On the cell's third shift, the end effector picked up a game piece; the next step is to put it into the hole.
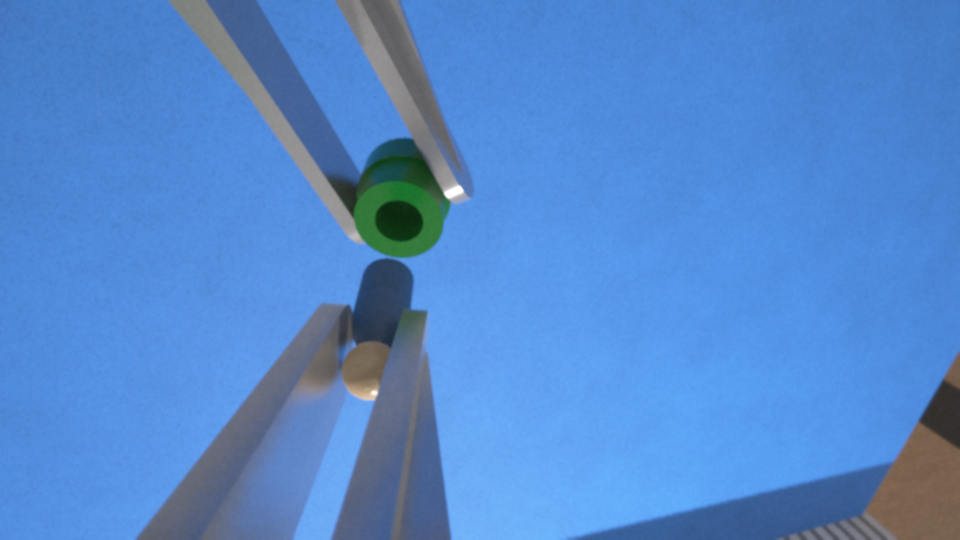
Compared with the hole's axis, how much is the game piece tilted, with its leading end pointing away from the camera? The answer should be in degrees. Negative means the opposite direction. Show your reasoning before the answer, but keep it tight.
Leading end at (388, 279)
30 mm back along its center line: (374, 355)
If it were straight, that would be at (370, 366)
The difference has a component of 10.7 px toward the camera
At about 3.35 px/mm, that's 10.7 / 3.35 = 3.2 mm
Its back end leans asin(3.2 / 30) = 6° that way, so its leading end points away from the camera
So: 6
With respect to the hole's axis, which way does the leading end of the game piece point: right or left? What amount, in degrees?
Left, 1°
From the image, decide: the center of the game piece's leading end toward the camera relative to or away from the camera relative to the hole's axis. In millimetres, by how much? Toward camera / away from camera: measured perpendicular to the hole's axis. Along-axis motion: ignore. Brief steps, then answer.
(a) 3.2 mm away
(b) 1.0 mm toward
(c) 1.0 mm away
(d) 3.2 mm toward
Leading end at (388, 279), hole at (399, 221)
Gap along the axis ≈ 22.7 mm
Pushed straight in, it lands at (398, 231)
Its miss has a component of 9.4 px away from the camera
Scale that way ≈ 2.96 px/mm
Offset = 9.4 / 2.96 = 3.2 mm
So: a
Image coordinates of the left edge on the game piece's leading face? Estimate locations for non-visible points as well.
(364, 274)
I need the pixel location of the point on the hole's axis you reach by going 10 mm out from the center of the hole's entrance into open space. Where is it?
(394, 241)
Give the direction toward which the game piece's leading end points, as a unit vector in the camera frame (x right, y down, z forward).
[-0.04, -0.51, 0.86]
